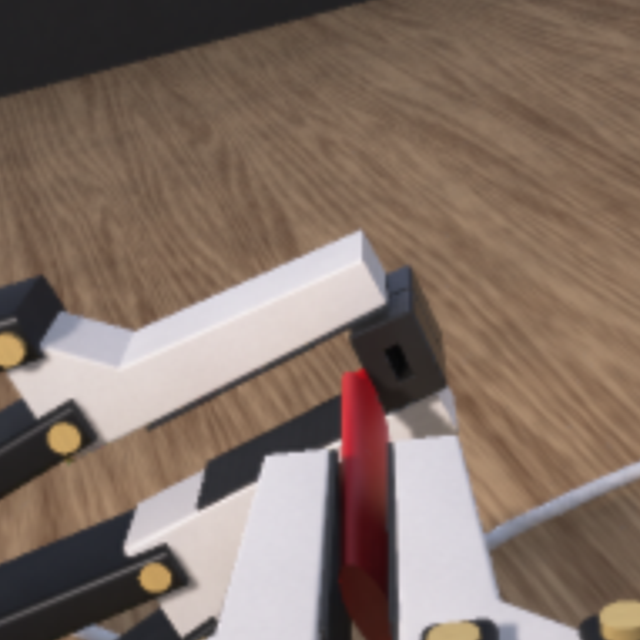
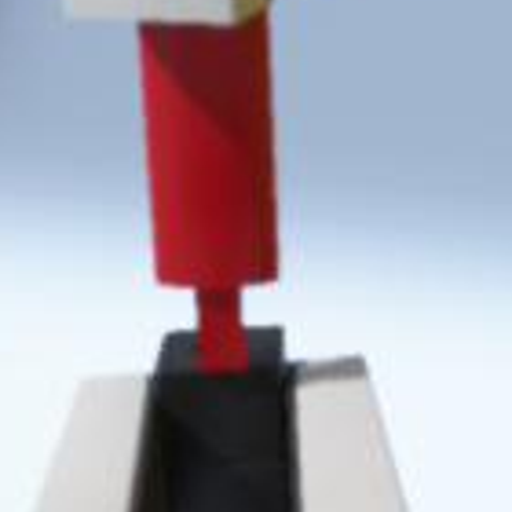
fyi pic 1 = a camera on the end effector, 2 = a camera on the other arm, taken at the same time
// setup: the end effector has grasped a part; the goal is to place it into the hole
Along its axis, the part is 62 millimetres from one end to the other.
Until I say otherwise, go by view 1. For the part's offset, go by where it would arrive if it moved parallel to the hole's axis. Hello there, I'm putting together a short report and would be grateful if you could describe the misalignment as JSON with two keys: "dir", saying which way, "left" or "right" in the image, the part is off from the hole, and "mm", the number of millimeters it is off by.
{"dir": "left", "mm": 5}

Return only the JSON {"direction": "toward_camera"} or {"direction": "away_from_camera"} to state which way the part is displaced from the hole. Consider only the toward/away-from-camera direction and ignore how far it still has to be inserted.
{"direction": "away_from_camera"}

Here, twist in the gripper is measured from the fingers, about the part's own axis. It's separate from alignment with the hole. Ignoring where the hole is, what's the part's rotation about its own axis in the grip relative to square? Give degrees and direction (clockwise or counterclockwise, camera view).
19° counterclockwise

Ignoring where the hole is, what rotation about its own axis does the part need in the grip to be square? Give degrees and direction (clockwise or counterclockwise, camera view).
19° clockwise

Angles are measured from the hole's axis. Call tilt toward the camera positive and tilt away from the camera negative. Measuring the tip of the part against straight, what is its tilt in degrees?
+2°

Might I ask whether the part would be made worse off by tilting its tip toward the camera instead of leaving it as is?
Yes
